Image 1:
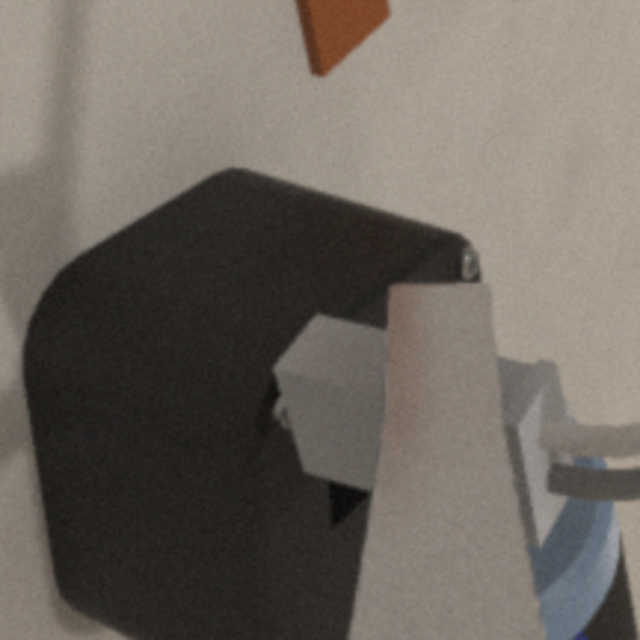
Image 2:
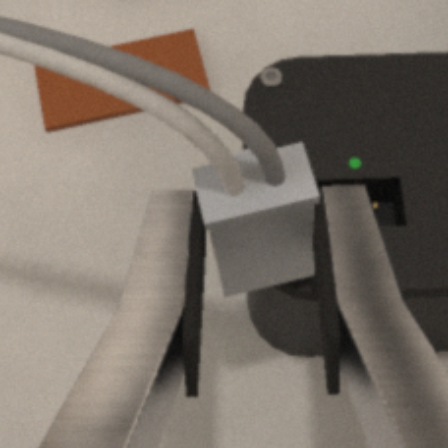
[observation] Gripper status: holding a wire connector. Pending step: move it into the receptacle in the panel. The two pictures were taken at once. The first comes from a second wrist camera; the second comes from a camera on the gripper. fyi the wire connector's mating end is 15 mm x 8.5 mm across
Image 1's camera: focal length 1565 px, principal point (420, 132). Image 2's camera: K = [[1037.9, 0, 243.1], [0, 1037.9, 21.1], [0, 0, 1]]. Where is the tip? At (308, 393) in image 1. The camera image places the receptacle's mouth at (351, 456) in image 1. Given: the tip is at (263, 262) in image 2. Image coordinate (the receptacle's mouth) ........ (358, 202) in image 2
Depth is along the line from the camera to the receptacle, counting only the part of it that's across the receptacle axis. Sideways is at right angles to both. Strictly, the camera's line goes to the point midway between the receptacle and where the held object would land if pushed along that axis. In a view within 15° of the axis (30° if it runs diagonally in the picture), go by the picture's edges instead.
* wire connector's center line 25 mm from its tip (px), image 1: (523, 449)
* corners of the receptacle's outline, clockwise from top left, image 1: (325, 422), (371, 382), (375, 488), (331, 530)
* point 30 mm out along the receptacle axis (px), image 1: (580, 549)
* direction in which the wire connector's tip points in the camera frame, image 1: [-0.87, -0.14, 0.47]
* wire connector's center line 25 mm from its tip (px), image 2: (255, 191)
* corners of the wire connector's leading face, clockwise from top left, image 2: (213, 250), (300, 228), (314, 275), (224, 298)
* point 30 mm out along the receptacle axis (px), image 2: (378, 122)
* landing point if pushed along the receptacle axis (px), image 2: (262, 270)
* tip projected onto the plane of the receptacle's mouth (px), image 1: (282, 383)
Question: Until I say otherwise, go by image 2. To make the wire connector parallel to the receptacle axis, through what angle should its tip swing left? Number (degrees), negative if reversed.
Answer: 4
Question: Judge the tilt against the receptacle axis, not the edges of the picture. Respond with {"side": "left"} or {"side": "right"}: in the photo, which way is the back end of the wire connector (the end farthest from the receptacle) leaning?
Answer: {"side": "left"}
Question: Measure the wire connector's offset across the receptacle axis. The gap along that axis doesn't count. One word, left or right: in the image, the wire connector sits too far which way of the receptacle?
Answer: left
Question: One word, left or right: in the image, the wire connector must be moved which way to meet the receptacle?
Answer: right
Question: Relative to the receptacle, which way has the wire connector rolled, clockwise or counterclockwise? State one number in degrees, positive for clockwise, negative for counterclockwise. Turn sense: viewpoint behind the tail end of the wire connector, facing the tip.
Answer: -11
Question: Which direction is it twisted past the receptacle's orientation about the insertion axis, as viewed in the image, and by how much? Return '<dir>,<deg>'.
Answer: counterclockwise,11
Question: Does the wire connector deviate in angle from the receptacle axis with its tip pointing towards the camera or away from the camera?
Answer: towards
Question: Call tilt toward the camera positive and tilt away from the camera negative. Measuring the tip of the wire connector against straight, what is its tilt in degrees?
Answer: +3°
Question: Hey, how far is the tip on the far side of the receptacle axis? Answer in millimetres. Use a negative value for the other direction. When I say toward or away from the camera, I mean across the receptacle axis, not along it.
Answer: -15.0
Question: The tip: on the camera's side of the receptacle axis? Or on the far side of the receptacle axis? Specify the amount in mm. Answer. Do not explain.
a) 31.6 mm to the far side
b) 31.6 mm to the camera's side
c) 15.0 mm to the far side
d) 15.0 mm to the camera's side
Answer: d
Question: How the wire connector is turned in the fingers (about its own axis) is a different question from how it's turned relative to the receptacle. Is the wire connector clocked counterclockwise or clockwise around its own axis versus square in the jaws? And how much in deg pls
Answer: counterclockwise, 13 deg
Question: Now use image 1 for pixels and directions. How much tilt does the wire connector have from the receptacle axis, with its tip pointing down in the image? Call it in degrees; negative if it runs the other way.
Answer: 5
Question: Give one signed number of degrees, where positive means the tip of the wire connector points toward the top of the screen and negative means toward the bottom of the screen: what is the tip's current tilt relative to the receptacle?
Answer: -5
